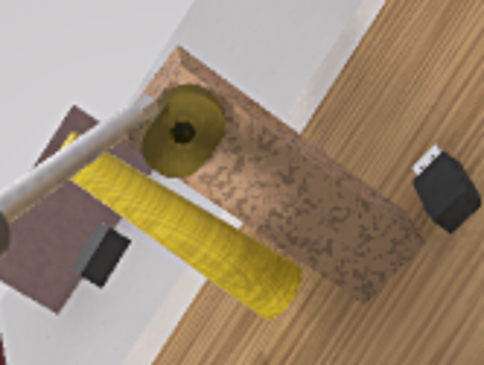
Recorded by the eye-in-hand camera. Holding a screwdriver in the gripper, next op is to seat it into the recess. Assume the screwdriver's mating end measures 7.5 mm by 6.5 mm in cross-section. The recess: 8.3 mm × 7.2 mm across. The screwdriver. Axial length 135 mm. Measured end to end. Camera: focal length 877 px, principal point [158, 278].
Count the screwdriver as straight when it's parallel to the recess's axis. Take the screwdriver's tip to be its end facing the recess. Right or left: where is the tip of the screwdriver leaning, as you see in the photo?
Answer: right
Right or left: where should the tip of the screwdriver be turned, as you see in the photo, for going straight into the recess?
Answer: left
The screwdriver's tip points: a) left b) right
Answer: b
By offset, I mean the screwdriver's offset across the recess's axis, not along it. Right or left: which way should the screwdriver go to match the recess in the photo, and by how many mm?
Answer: Right, 9.8 mm
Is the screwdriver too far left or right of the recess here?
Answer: left
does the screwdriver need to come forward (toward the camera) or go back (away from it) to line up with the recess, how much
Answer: back, 13.1 mm
